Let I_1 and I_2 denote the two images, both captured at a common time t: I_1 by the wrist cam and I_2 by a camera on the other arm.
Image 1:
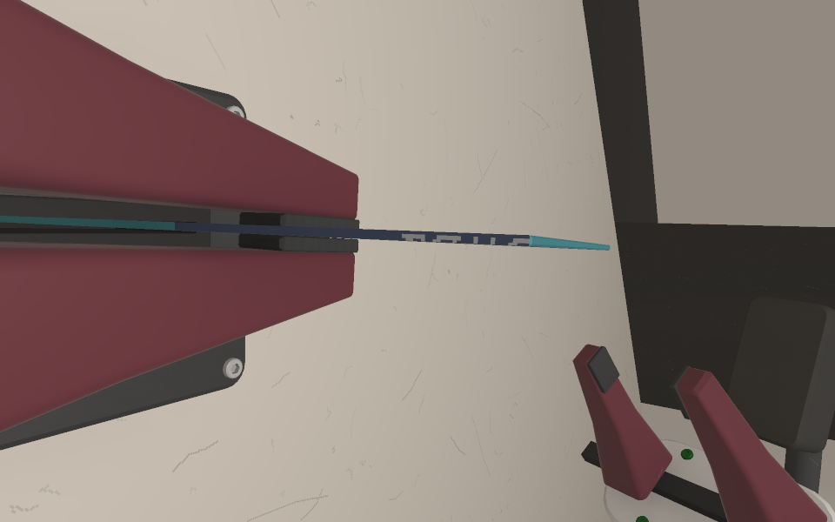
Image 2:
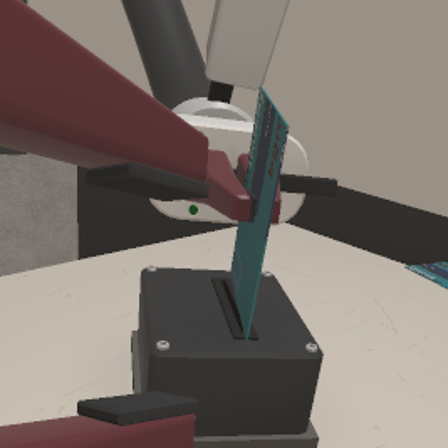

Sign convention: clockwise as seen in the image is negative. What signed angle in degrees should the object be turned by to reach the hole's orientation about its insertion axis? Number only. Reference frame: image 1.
2
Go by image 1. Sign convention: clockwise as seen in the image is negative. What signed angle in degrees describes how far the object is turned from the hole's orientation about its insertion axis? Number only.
-2
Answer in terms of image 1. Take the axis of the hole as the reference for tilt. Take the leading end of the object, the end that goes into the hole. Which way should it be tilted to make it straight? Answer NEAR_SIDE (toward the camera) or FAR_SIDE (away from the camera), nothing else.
FAR_SIDE
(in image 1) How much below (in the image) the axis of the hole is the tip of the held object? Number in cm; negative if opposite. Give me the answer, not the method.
-0.08
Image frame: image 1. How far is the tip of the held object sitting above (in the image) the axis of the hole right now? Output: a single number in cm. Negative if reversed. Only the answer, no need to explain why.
0.08
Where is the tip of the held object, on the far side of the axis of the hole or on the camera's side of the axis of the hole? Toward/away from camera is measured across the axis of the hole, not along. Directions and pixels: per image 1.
far side
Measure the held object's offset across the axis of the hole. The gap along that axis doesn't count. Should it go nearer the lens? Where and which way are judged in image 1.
Yes
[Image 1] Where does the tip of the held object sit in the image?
(123, 225)
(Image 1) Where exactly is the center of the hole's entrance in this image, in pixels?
(62, 226)
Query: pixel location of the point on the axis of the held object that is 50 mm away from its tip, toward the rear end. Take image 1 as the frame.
(341, 235)
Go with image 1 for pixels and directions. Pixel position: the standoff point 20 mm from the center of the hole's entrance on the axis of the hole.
(121, 229)
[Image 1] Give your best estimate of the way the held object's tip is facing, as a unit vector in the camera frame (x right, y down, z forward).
[-0.90, -0.06, 0.44]
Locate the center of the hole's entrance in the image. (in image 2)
(232, 304)
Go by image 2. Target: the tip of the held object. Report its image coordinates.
(238, 304)
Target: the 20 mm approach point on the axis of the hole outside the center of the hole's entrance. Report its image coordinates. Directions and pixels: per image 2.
(238, 263)
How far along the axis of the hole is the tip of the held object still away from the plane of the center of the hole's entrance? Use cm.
0.39 cm
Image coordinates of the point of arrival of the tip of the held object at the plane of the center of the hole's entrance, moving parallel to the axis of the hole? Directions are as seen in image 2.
(237, 312)
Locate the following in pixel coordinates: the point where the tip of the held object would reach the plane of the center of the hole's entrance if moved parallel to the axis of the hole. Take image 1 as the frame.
(112, 225)
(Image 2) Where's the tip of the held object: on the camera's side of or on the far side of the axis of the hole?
camera's side
